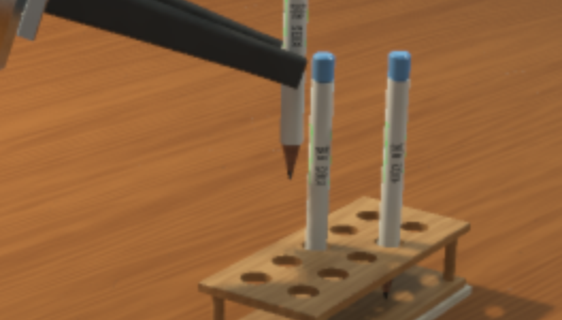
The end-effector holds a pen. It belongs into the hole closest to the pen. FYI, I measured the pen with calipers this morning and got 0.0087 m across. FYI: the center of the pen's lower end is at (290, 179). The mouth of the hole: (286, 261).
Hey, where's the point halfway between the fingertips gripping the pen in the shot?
(298, 68)
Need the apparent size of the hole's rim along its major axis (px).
31 px
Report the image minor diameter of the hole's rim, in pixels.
12 px
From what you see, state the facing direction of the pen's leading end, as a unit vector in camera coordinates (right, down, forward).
[-0.05, 0.91, 0.41]
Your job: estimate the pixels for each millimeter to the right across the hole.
2.6
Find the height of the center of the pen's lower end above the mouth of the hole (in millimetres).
35.7 mm
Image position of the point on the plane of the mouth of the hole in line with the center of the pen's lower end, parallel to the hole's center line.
(287, 266)
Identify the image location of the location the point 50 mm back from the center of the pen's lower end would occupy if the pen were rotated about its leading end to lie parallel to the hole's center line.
(294, 50)
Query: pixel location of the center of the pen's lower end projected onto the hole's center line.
(289, 174)
